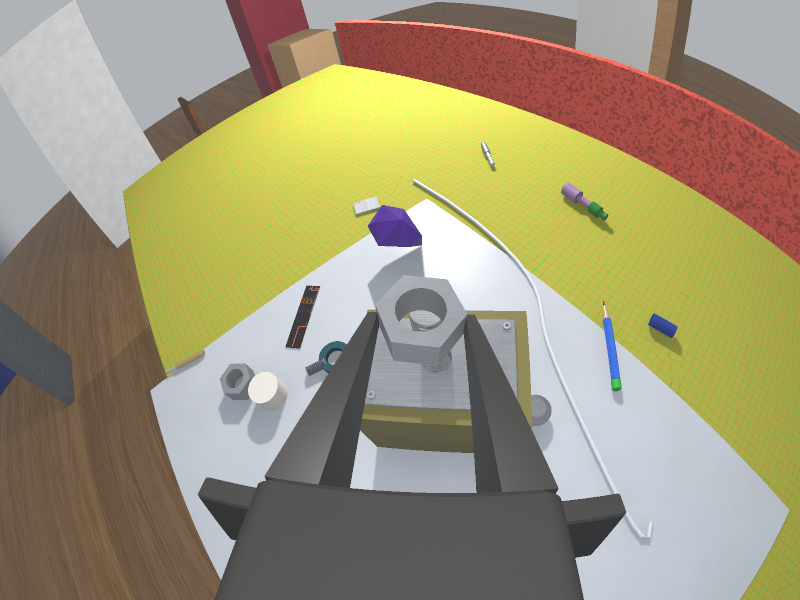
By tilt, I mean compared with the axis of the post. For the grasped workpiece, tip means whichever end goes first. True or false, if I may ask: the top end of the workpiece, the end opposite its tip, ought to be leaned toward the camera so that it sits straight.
False
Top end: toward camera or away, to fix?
away
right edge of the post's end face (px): (445, 305)
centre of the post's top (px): (427, 309)
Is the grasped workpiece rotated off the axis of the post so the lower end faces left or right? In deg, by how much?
7° left
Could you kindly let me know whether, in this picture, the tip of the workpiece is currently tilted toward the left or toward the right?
The tip is tilted toward the left.
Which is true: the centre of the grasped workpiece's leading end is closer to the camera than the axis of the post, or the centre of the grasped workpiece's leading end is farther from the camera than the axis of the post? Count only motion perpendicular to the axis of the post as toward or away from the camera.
closer
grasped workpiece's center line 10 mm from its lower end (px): (420, 318)
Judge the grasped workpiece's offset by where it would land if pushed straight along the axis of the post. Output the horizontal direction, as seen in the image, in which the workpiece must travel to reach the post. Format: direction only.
right
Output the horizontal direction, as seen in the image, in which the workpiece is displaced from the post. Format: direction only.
left
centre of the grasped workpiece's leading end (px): (420, 330)
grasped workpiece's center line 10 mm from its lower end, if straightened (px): (417, 317)
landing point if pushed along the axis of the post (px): (424, 344)
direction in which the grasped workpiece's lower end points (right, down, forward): [0.03, 0.56, 0.83]
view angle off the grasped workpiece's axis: 29°
